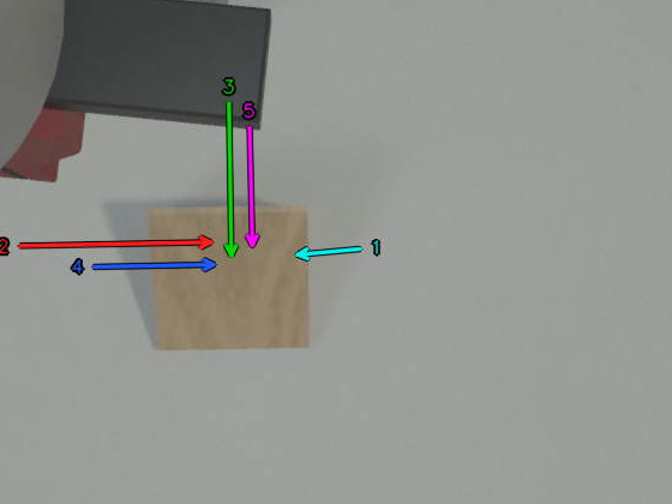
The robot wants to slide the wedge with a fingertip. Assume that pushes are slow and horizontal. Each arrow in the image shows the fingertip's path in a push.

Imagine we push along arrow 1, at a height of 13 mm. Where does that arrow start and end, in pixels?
From [359, 249] to [297, 254]

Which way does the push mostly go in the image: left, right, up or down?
left

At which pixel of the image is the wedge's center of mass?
[231, 262]

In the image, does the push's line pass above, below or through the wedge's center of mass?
Through it

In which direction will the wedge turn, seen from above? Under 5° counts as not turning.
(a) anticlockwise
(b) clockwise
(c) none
c
